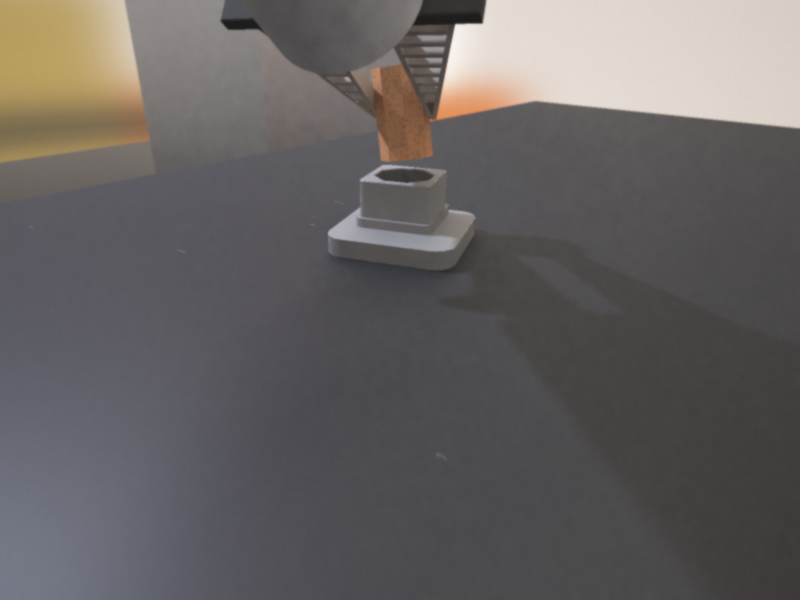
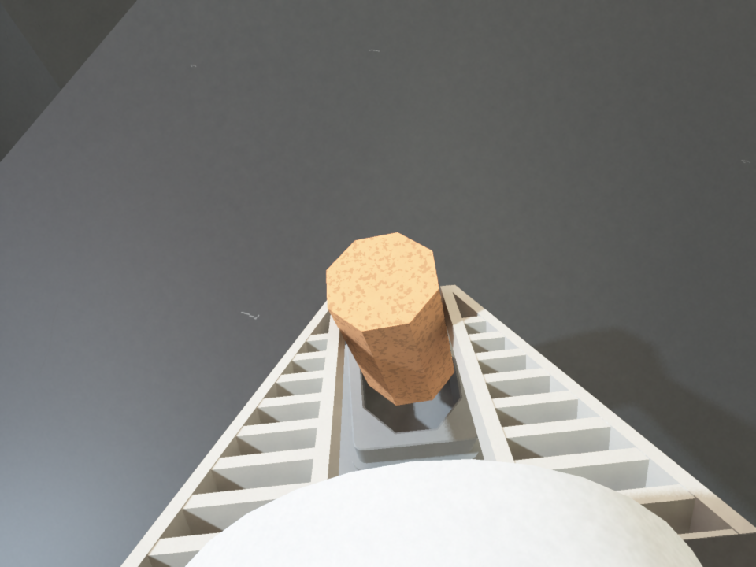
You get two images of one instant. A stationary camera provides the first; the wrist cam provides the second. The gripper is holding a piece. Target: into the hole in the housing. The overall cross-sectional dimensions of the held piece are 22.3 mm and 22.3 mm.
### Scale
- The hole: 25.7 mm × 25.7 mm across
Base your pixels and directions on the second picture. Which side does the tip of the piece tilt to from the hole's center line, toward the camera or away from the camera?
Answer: toward
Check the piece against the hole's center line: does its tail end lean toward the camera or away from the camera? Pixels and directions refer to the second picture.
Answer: away
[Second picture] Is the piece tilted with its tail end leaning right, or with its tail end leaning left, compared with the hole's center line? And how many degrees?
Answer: left, 9°
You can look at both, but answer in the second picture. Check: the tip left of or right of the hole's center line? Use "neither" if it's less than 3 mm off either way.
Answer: neither
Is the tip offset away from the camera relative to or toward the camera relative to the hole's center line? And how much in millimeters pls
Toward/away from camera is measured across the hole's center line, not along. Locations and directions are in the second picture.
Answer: away, 3.0 mm
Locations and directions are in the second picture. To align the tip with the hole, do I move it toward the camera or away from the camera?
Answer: toward
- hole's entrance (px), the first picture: x=404, y=174
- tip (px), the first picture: x=406, y=158
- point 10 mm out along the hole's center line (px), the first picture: x=404, y=153
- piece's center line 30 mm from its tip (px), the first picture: x=400, y=89
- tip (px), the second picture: x=409, y=362
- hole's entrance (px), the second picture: x=410, y=382
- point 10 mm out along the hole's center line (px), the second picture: x=410, y=369
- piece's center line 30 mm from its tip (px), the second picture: x=388, y=303
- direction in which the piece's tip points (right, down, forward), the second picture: [0.20, 0.55, 0.81]
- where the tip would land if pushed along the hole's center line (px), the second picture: x=409, y=371
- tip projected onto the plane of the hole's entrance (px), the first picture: x=406, y=173
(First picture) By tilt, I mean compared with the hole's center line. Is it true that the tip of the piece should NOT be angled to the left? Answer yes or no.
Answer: no
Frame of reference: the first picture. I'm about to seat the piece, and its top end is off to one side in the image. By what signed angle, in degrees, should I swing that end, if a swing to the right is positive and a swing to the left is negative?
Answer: 7°
